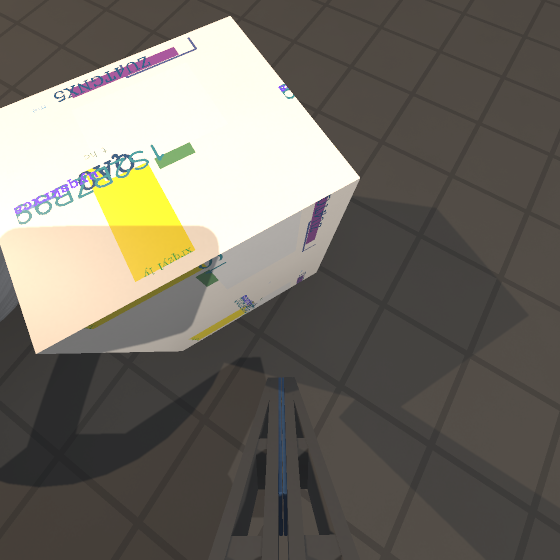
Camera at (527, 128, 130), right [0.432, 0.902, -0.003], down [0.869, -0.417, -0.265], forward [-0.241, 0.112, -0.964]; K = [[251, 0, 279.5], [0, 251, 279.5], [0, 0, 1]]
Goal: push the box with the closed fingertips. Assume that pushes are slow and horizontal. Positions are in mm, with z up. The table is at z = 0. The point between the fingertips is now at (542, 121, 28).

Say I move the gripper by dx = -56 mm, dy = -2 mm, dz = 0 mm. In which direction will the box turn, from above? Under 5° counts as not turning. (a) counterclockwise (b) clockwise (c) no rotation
c

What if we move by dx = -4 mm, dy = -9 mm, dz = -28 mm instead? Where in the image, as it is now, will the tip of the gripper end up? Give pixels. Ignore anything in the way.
(259, 383)

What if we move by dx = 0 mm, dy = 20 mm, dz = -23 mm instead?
(320, 365)

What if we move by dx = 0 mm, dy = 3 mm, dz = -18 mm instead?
(288, 383)
